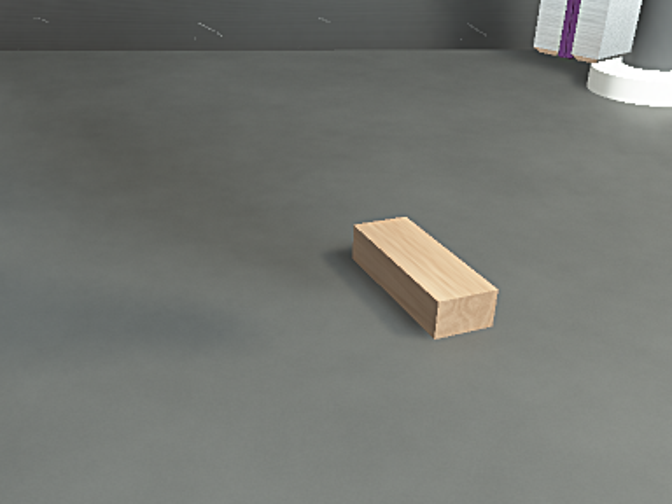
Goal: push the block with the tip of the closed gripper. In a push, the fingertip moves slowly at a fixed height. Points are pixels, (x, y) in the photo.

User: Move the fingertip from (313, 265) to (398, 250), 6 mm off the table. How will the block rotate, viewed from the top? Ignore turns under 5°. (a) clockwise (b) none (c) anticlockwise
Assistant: a
